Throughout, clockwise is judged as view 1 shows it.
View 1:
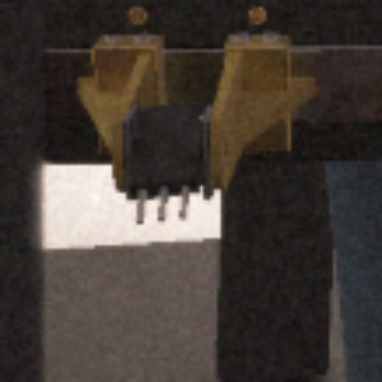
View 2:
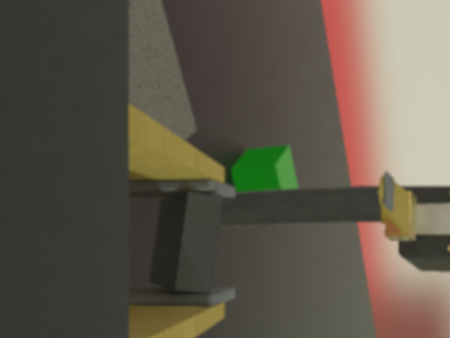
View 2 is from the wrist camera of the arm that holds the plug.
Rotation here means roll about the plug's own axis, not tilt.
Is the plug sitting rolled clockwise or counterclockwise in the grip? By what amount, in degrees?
8° counterclockwise

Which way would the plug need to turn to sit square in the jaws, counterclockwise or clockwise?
Clockwise
